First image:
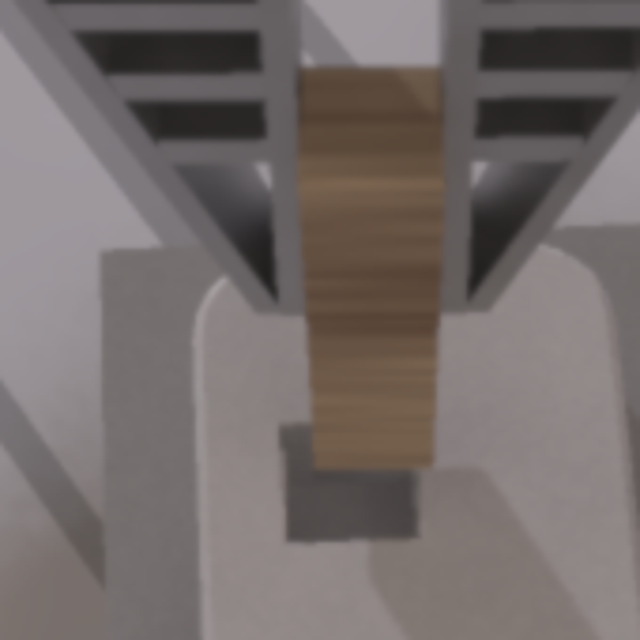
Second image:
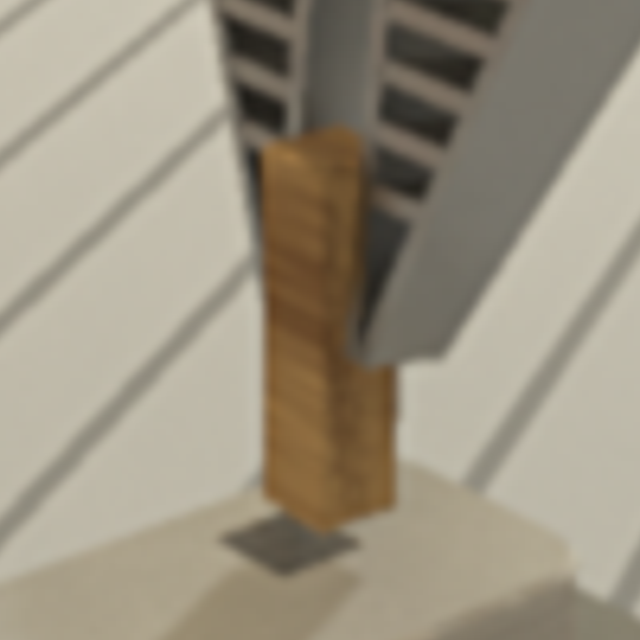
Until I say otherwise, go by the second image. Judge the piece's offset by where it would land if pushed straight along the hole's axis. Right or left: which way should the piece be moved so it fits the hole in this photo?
left
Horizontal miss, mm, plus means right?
3.2 mm
